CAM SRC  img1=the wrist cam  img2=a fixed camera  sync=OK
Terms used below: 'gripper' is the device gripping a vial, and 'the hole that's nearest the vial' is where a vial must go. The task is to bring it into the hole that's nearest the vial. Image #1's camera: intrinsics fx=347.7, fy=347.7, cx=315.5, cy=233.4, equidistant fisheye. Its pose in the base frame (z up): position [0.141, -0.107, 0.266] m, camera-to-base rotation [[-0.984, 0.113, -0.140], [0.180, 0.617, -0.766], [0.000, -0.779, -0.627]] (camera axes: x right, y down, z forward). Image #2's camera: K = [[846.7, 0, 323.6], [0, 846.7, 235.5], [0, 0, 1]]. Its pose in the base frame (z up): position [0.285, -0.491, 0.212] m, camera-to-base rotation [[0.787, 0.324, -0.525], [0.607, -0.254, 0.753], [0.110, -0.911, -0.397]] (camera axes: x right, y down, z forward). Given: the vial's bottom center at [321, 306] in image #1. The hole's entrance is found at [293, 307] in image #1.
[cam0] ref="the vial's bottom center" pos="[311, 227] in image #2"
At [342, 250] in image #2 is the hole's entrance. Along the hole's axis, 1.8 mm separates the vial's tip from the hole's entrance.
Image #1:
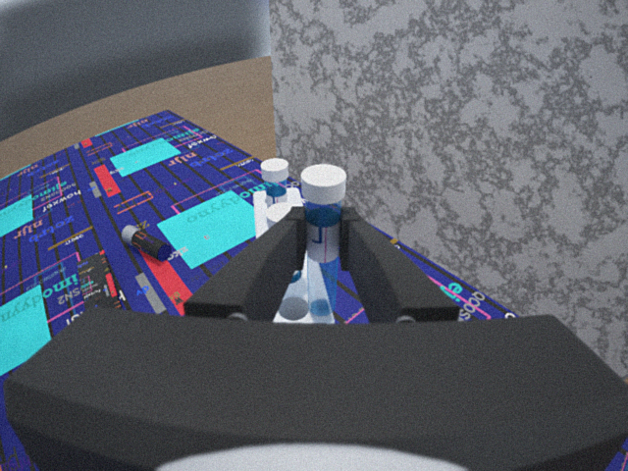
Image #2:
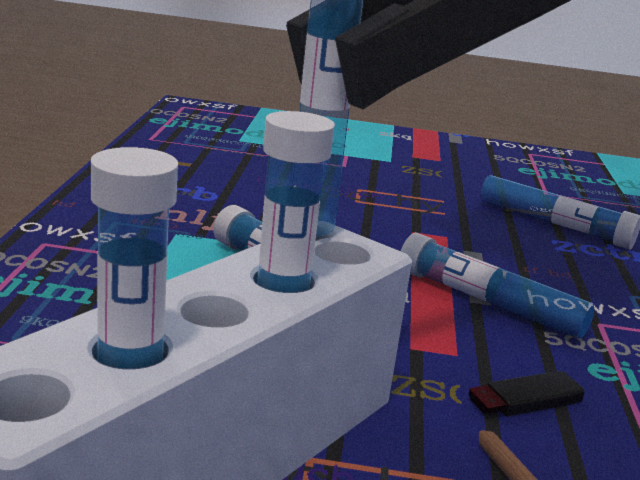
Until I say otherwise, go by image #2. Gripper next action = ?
Move the vial 12.8 mm right and 13.7 mm toward the camera. Then slide it straight in.
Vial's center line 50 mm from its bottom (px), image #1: [322, 249]
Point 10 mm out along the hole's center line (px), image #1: [292, 297]
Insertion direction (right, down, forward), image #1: [0.00, 0.78, 0.63]
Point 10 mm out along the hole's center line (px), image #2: [345, 225]
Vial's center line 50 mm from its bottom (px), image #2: [325, 99]
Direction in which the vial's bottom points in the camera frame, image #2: [-0.11, 0.91, 0.40]
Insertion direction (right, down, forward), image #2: [-0.11, 0.91, 0.40]
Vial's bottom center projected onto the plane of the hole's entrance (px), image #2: [310, 231]
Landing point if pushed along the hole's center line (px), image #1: [321, 308]

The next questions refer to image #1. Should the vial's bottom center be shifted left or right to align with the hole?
Left
